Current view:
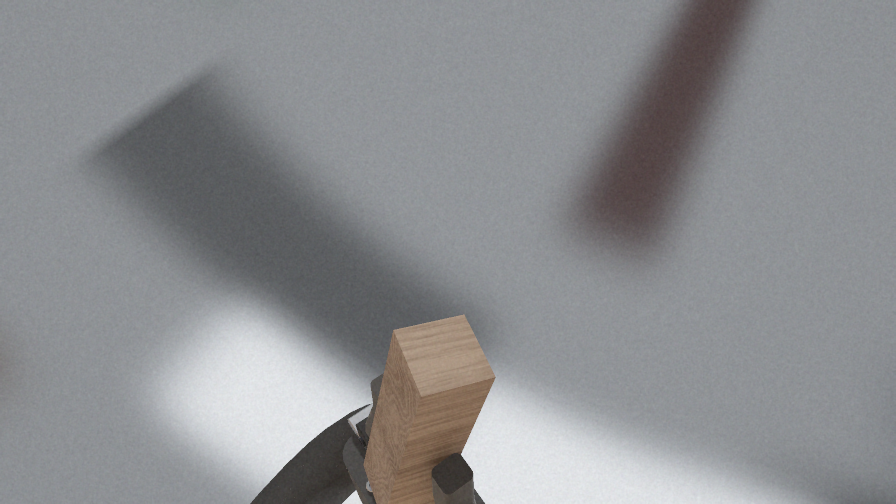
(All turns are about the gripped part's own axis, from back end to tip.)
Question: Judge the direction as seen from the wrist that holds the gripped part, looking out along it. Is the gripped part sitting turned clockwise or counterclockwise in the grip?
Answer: counterclockwise
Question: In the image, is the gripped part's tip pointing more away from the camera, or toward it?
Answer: toward
